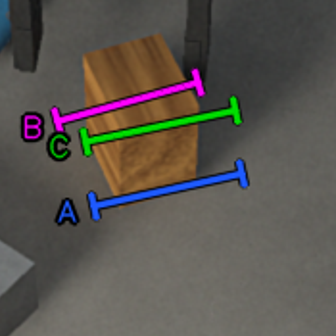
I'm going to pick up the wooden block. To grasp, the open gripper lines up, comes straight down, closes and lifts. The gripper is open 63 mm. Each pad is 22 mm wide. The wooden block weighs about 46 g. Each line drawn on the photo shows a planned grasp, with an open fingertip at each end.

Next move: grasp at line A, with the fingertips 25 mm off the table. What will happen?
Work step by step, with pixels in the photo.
Open fingertips: (93, 206) and (241, 173)
Way in: clear.
Between the pads: nothing. They close 4 mm to the side of it.
Answer: The fingers miss it, and close on air.
